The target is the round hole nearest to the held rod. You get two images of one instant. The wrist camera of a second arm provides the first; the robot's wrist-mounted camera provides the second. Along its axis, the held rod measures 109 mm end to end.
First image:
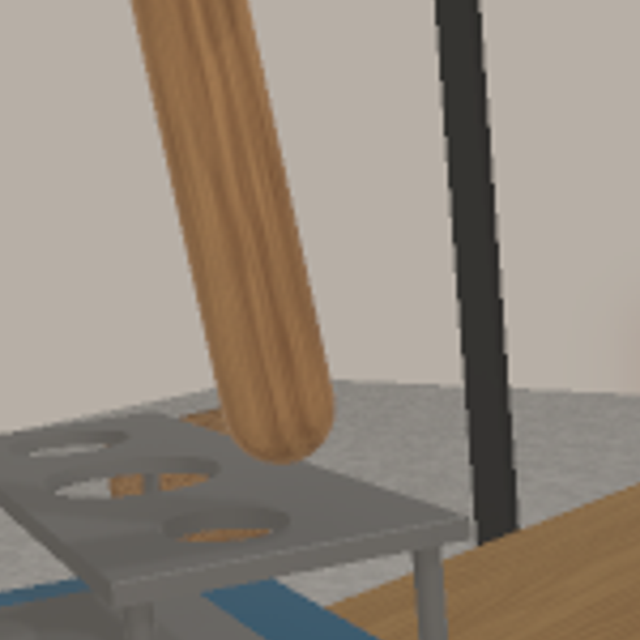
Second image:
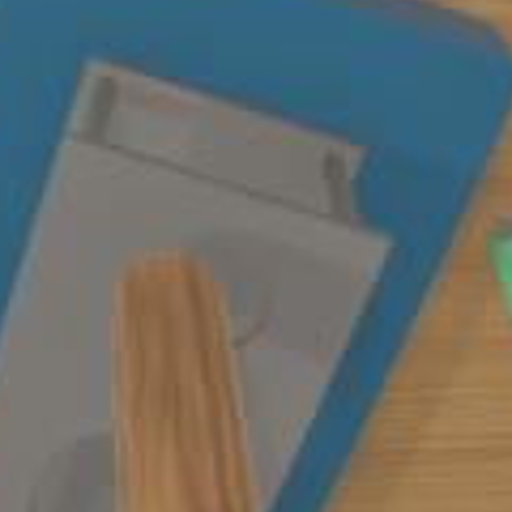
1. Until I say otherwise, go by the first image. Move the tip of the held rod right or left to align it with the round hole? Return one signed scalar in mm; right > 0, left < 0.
-12.6
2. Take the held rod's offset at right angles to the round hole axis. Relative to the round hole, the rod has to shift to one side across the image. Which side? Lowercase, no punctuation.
left
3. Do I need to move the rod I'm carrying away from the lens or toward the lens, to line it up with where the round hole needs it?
I need to move it away from the lens.
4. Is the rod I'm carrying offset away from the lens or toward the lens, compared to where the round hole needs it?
It's offset toward the lens.
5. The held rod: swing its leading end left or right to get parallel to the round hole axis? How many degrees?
Left, 7 degrees
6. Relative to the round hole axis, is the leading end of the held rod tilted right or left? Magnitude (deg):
Right, 7 degrees
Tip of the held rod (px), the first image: (290, 461)
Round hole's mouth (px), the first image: (224, 523)
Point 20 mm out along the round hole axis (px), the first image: (214, 413)
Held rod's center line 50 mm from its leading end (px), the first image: (229, 183)
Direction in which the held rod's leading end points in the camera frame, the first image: [0.22, 0.97, 0.05]
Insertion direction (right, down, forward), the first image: [0.10, 0.99, 0.08]
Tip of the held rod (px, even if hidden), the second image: (164, 279)
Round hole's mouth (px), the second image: (208, 300)
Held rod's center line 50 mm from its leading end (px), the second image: (182, 454)
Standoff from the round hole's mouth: 10.7 mm
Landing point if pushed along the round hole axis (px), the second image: (166, 253)
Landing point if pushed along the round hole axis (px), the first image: (295, 521)
